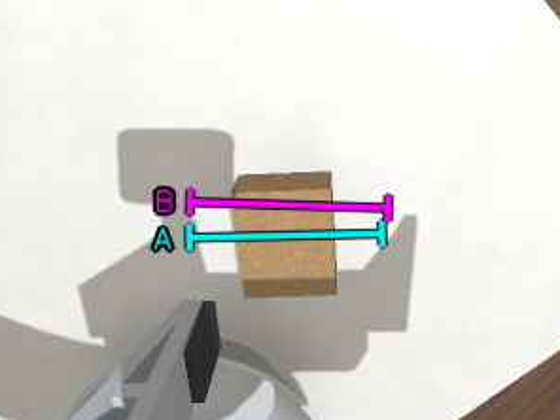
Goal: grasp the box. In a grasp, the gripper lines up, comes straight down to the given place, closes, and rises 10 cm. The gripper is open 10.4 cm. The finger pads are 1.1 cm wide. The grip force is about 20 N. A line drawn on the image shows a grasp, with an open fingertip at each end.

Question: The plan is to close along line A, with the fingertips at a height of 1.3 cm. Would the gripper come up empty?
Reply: No
